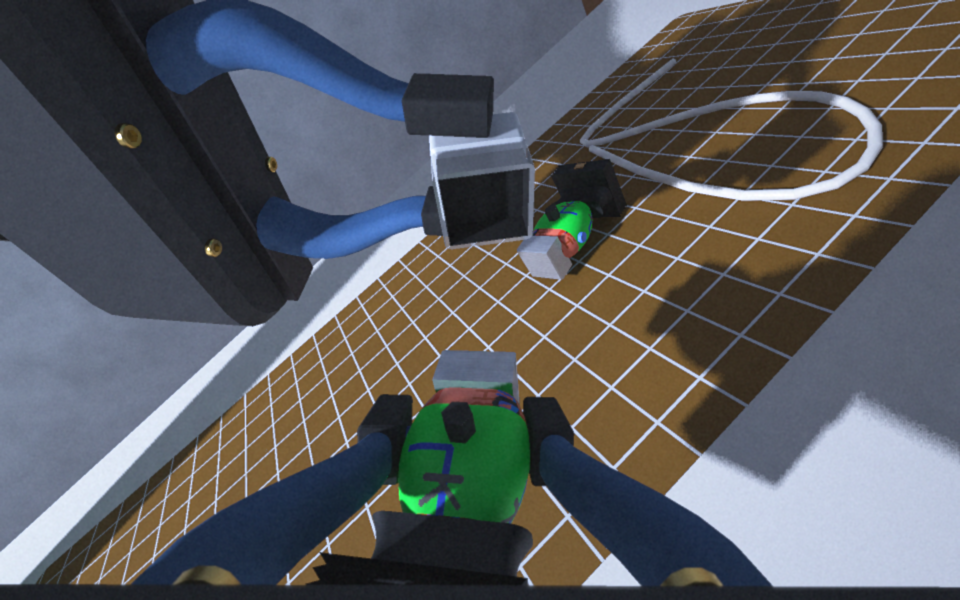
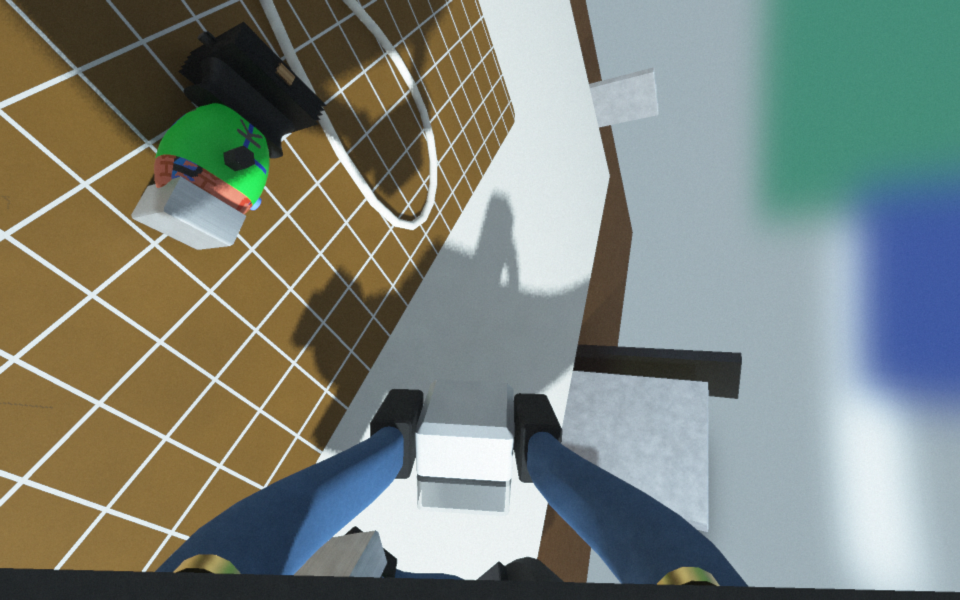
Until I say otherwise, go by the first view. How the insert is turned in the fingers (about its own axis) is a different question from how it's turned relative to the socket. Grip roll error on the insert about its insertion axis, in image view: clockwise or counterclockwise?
counterclockwise
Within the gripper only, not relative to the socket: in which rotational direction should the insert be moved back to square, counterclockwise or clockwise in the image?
Clockwise
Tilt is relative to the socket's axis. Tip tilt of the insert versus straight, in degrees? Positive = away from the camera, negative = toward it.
+17°
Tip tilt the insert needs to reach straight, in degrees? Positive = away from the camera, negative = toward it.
-17°
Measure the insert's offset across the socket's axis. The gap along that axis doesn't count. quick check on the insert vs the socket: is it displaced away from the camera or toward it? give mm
away from the camera, 36.3 mm
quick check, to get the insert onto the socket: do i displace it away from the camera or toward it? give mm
toward the camera, 36.3 mm
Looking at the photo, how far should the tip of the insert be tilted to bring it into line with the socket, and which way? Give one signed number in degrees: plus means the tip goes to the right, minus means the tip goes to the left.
-13°
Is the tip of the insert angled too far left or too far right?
Too far right
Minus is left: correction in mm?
7.3 mm
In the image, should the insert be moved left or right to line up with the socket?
Right
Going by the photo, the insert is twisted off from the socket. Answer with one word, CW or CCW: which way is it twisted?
CCW
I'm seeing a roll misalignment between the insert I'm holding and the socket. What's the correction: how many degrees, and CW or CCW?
2° CW
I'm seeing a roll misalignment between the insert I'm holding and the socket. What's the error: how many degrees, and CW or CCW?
2° CCW
